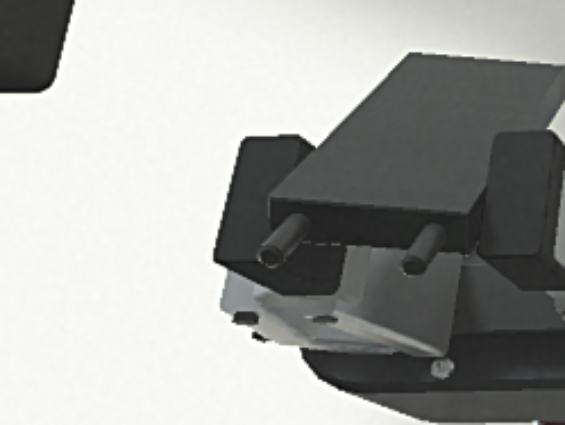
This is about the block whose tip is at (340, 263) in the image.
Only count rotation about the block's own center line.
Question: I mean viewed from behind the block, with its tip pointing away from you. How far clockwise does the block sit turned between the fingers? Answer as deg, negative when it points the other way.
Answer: -7
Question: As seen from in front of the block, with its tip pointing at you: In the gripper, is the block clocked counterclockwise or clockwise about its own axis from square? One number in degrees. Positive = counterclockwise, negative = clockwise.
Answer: -7
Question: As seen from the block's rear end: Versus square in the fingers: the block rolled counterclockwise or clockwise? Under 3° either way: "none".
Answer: Counterclockwise
